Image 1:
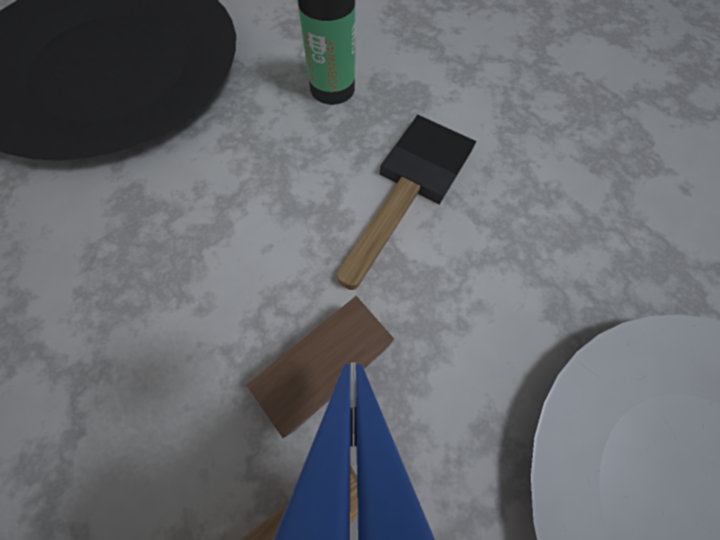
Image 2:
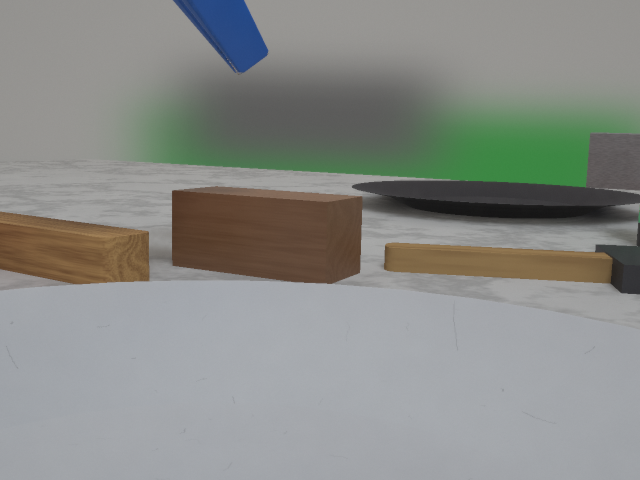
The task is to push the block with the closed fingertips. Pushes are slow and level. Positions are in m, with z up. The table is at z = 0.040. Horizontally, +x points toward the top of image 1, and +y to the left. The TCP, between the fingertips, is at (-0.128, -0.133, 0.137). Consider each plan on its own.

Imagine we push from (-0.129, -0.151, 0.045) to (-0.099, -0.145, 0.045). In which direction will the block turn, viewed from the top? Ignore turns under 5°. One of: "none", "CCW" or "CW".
CCW

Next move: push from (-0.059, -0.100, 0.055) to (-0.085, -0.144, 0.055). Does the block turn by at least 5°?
Yes

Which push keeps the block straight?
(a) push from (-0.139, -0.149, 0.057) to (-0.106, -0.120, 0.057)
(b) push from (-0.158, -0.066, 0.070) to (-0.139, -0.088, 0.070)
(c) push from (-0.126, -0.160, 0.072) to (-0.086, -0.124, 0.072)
(b)

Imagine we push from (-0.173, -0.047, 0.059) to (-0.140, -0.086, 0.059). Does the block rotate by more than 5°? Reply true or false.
false

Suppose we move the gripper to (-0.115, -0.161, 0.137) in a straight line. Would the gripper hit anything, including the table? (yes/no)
no

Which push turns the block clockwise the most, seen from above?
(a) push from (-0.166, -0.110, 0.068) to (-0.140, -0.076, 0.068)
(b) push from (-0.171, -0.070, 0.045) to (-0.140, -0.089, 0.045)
(a)
